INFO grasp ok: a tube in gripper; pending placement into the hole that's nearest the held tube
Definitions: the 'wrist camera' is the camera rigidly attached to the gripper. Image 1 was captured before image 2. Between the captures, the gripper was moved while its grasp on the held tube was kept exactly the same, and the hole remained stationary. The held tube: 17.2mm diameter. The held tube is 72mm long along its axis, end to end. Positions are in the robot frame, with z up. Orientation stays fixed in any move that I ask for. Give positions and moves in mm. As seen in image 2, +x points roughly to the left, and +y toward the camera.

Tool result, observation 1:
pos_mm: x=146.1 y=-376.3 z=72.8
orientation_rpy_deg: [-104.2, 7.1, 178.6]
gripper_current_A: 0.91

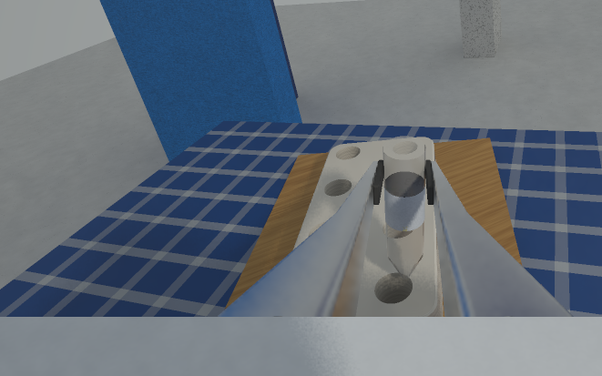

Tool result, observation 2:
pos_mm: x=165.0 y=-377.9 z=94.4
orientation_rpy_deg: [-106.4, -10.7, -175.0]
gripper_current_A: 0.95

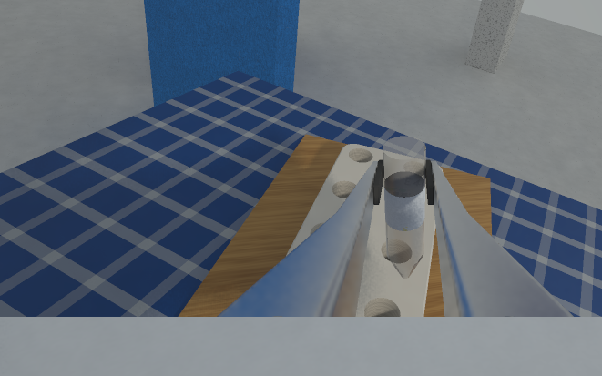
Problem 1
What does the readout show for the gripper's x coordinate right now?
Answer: 165.0 mm
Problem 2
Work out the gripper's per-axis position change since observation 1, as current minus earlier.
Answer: x=18.9 y=-1.6 z=21.6
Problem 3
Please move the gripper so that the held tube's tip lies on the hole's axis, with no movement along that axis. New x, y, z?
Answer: x=171.5 y=-376.6 z=94.4
